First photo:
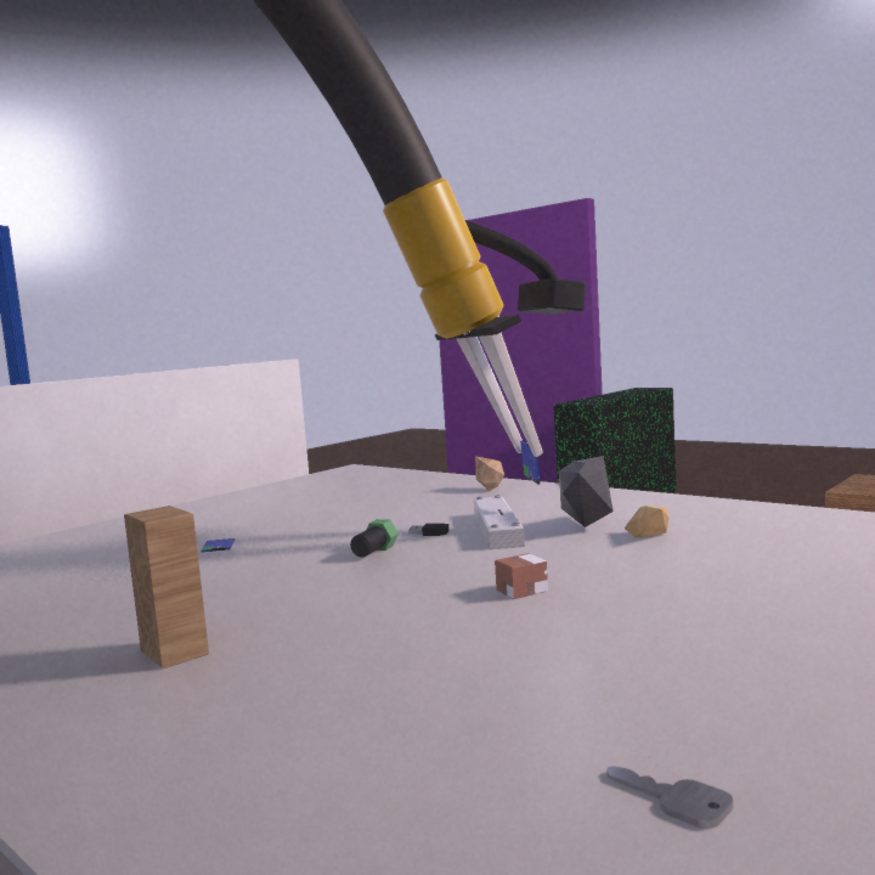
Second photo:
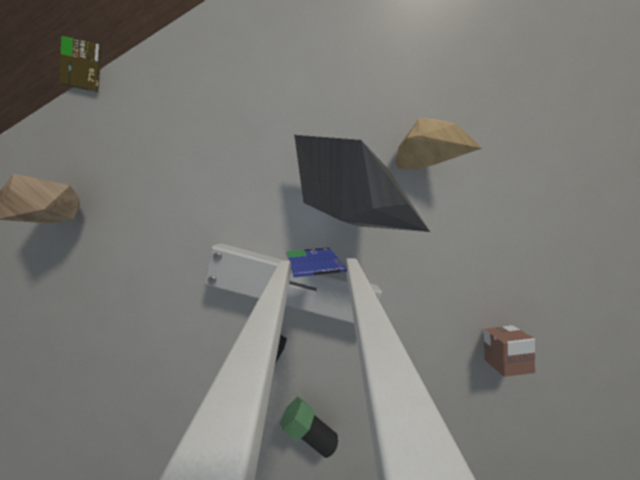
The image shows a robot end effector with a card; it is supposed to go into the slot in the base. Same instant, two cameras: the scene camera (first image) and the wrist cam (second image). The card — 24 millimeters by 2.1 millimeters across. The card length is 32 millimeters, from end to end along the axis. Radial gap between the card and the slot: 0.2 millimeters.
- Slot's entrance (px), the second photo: [298, 285]

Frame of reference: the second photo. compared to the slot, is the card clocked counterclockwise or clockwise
counterclockwise

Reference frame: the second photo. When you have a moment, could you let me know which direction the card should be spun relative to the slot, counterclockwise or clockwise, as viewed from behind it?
Clockwise
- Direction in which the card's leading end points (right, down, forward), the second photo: [-0.22, -0.29, 0.93]
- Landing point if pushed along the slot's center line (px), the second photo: [309, 245]
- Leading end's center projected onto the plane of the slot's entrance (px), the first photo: [533, 509]
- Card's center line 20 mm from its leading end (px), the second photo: [315, 263]
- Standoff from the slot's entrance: 26 mm
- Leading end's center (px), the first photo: [532, 479]

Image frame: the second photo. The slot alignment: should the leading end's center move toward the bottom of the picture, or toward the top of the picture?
Down

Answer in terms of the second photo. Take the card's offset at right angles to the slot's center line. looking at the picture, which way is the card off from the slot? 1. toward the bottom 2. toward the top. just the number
2

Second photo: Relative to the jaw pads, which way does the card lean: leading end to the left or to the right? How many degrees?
13° left
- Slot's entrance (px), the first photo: [500, 511]
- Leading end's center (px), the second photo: [308, 250]
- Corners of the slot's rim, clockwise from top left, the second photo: [281, 279], [316, 288], [315, 291], [280, 282]

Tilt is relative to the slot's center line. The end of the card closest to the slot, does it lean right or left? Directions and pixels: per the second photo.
It leans left.
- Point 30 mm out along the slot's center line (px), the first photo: [498, 477]

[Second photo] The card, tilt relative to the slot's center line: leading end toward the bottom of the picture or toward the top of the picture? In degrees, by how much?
9° up
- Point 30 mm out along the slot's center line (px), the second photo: [294, 301]

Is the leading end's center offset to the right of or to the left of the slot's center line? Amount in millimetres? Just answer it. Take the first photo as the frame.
28 mm right

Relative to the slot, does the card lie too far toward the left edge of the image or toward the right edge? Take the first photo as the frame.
It lies too far toward the right edge.
